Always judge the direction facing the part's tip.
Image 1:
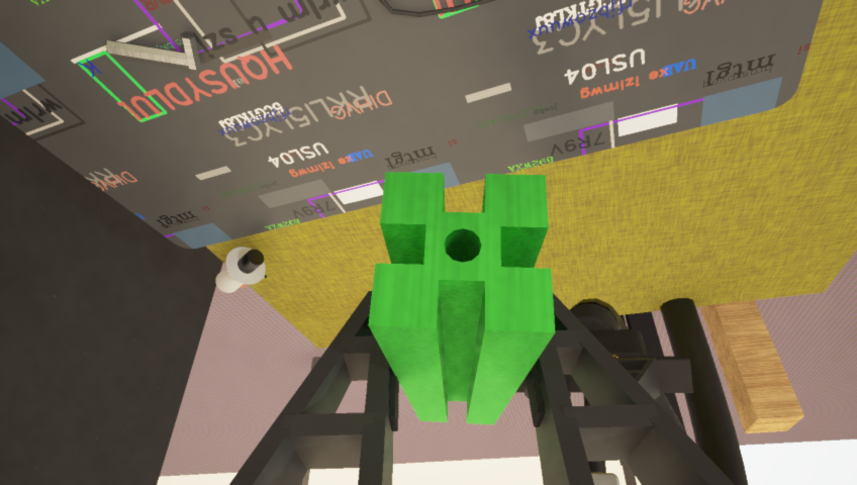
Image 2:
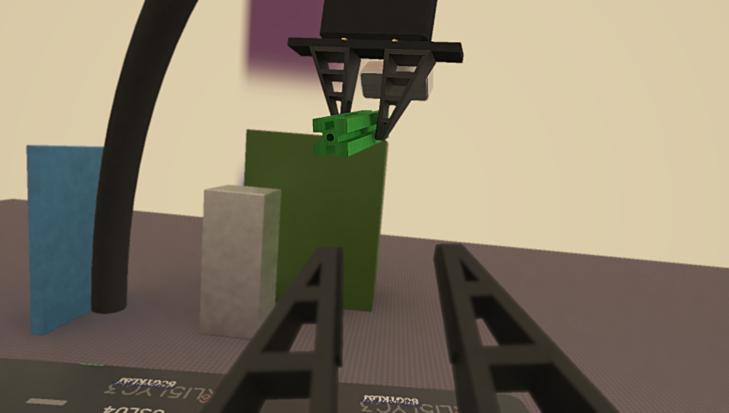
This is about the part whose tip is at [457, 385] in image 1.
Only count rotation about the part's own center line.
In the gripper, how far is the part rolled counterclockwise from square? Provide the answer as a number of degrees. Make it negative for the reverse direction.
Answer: +5
